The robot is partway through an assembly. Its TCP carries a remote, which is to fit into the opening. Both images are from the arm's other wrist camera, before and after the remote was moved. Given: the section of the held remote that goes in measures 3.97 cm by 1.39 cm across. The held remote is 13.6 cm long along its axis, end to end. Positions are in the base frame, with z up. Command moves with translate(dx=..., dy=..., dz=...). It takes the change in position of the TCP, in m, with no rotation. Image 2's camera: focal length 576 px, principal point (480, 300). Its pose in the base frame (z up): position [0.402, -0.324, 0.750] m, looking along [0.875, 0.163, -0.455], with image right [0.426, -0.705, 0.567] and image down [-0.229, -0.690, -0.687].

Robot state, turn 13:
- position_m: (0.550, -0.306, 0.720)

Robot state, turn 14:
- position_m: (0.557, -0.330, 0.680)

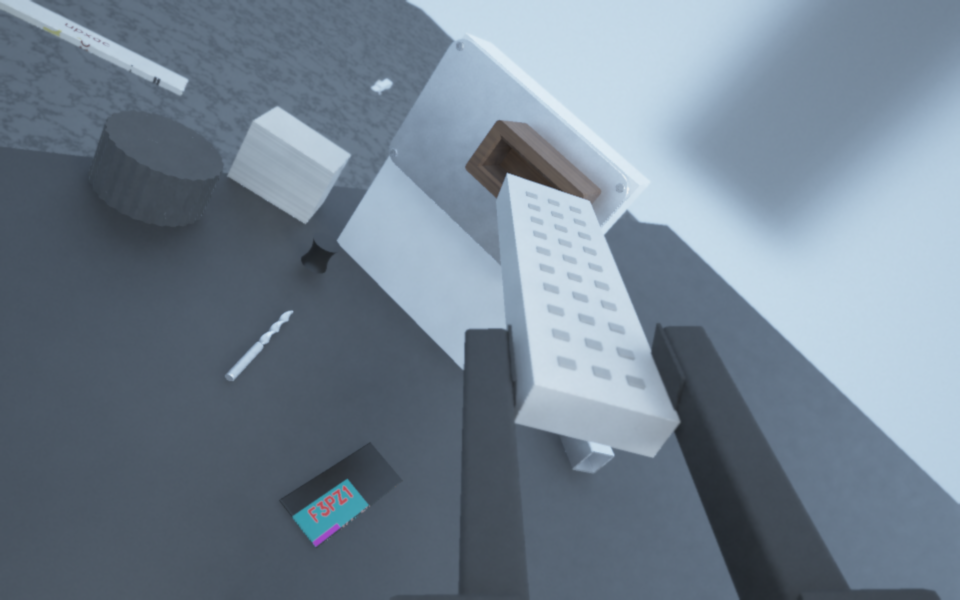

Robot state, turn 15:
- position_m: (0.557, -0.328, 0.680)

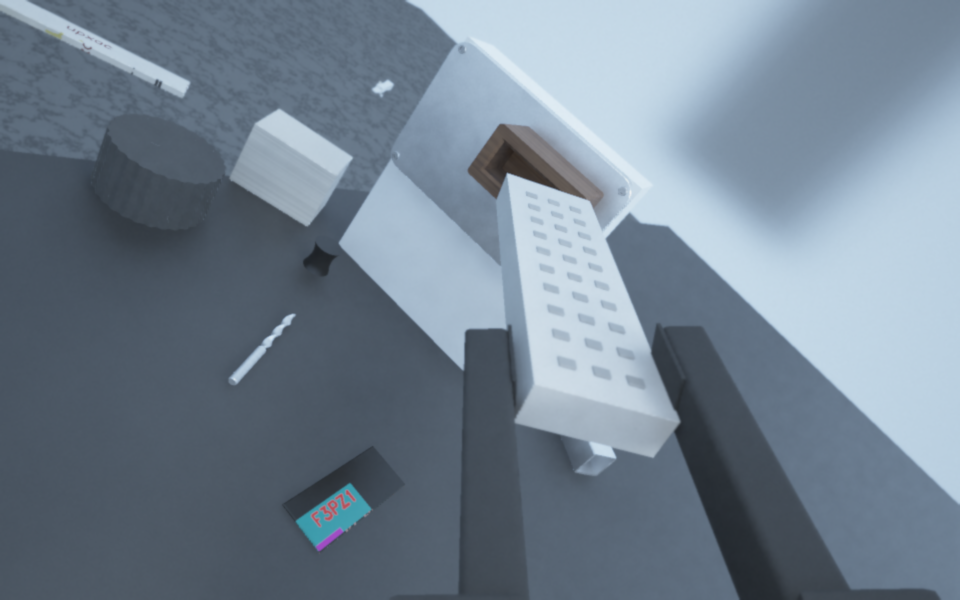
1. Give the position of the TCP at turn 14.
(0.557, -0.330, 0.680)
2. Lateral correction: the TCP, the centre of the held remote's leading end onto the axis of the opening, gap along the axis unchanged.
translate(dx=0.000, dy=0.014, dz=-0.003)
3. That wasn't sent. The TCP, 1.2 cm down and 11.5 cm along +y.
translate(dx=0.000, dy=0.115, dz=-0.012)
